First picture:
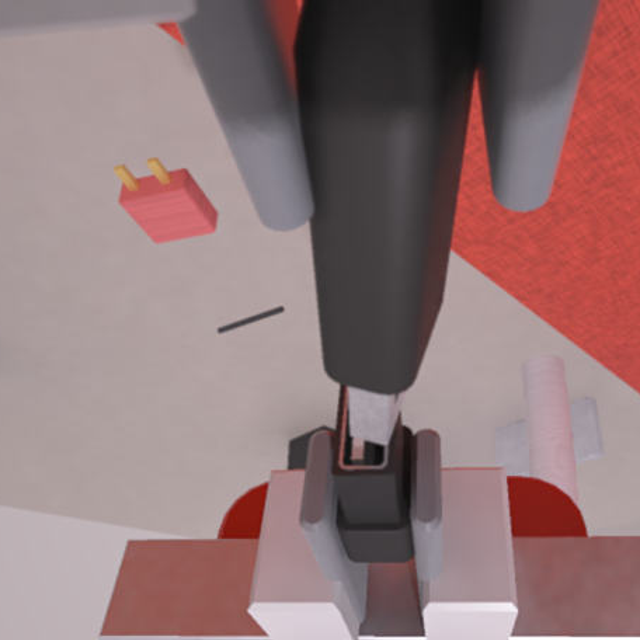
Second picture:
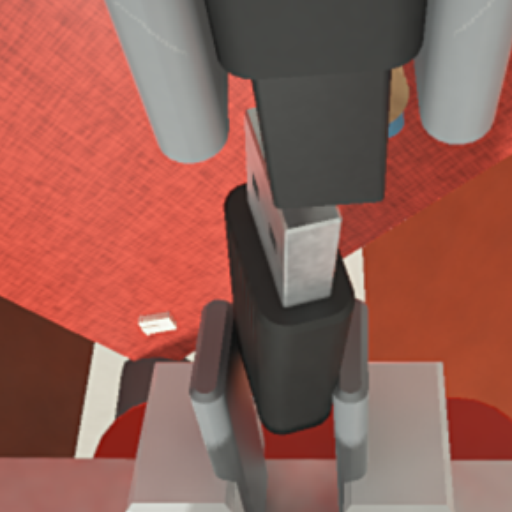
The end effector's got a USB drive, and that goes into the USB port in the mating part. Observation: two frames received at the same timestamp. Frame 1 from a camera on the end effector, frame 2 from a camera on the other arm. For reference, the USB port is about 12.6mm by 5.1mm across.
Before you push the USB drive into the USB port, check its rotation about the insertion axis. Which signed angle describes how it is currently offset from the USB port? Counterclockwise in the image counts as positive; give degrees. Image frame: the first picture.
-14.6°
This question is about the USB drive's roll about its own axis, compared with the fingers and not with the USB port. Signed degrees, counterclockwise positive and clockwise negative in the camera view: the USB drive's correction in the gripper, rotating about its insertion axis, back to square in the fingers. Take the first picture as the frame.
18.4°
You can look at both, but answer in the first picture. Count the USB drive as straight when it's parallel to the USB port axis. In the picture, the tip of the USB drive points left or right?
left
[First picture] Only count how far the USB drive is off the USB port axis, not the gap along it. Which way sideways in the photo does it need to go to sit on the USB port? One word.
left
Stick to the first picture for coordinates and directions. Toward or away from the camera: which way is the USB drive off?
Toward the camera
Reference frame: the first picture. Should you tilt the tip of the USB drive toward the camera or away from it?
toward
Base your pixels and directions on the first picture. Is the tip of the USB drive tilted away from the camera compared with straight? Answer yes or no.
yes
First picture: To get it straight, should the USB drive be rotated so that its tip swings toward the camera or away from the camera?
Toward the camera
